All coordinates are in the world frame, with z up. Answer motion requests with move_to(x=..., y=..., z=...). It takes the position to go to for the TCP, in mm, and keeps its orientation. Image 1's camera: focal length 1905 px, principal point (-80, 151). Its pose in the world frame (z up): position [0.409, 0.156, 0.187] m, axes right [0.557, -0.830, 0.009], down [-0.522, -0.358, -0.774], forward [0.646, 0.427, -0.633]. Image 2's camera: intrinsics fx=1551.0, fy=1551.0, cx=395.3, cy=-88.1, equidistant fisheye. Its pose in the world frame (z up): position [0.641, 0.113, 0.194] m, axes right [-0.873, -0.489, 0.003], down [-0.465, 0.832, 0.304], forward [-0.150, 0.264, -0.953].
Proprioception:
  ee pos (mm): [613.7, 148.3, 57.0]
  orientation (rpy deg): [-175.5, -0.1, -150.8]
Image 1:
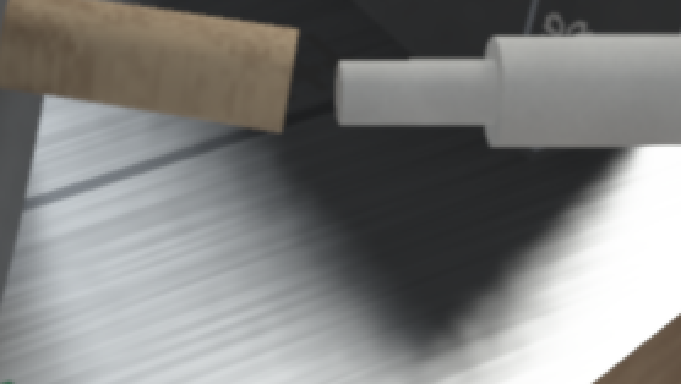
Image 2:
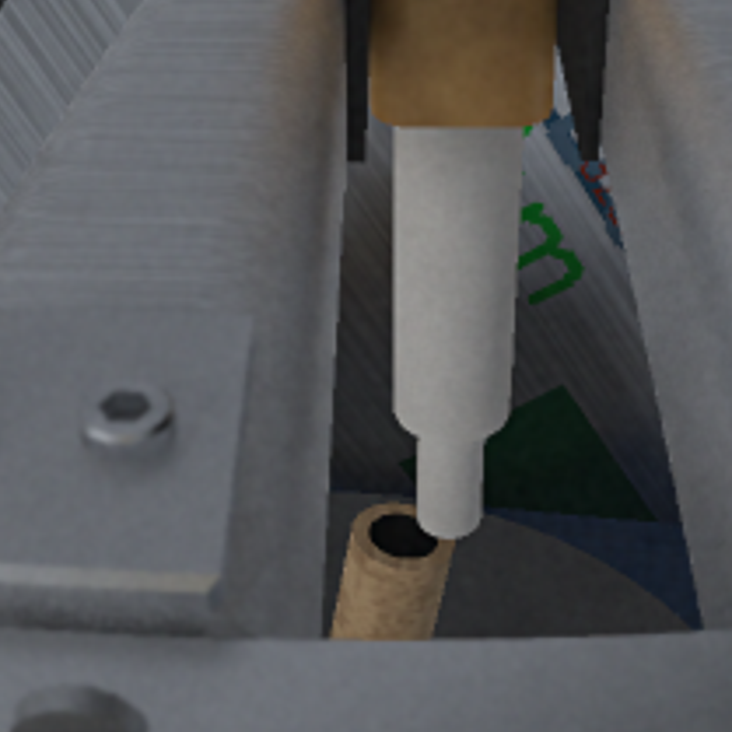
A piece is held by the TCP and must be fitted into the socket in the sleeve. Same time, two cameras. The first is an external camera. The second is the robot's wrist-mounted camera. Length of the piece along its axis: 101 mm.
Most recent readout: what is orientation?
[-175.5, -0.1, -150.8]
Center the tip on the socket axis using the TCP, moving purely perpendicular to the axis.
move_to(x=617.7, y=149.7, z=54.5)
